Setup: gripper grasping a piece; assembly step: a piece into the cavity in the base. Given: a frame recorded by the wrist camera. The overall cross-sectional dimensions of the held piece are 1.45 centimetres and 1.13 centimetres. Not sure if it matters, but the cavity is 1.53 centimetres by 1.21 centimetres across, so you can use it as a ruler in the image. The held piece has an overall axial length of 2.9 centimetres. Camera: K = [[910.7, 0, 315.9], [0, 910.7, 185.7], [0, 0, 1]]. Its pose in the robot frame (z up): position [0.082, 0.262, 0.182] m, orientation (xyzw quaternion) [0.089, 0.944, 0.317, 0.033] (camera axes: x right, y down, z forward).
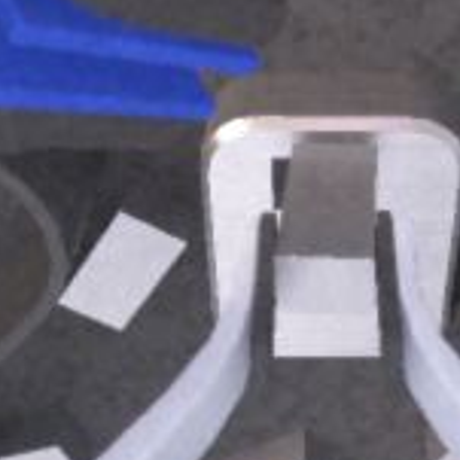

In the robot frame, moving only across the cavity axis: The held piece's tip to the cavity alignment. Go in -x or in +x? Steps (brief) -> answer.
Move right ≈ -3.7 mm, along [-0.98, 0.18, 0.00]
Move away from the camera ≈ 4.4 mm, along [0.18, 0.98, 0.00]
x: -3.7 × -0.98 + 4.4 × 0.18 = 4.4 mm
So: +x

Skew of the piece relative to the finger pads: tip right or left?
right

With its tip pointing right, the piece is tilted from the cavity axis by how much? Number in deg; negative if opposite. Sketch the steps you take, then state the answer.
Tip at (335, 171)
20 mm back along its center line: (327, 246)
If it were straight, that would be at (336, 247)
The difference has a component of 8.6 px left
At about 6.41 px/mm, that's 8.6 / 6.41 = 1.3 mm
Its tail end leans asin(1.3 / 20) = 4° that way, so its tip points right
So: 4

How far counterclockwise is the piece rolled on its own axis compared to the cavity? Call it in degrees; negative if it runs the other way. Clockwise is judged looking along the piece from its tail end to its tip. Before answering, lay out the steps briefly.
Across its tip, its midline runs from (293, 169) to (377, 172)
Matched to the cavity, that would run from (293, 169) to (376, 173)
So it's rolled about 1° counterclockwise
So: 1

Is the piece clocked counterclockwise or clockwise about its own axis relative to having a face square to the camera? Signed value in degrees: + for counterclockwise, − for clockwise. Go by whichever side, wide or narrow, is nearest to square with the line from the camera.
4

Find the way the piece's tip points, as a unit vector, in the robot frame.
[-0.06, 0.02, -1.00]

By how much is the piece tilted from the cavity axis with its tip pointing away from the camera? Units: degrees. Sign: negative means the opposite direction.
0

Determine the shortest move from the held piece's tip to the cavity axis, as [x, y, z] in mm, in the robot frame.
[4.4, 3.7, 0.0]

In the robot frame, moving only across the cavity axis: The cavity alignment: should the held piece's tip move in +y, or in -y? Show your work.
Move right ≈ -3.7 mm, along [-0.98, 0.18, 0.00]
Move away from the camera ≈ 4.4 mm, along [0.18, 0.98, 0.00]
y: -3.7 × 0.18 + 4.4 × 0.98 = 3.6 mm
So: +y

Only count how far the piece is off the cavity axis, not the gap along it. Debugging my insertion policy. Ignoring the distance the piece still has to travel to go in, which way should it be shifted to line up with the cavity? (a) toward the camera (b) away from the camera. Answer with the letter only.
b

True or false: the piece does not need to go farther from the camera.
False
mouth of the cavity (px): (314, 184)
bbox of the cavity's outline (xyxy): [270, 156, 358, 211]
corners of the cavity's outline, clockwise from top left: (270, 156), (358, 157), (356, 211), (272, 210)
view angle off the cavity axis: 37°
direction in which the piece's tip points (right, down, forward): [0.07, -0.60, 0.80]
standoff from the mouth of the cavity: 2.1 mm
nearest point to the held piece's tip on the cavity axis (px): (314, 191)
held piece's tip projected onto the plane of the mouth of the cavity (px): (335, 164)
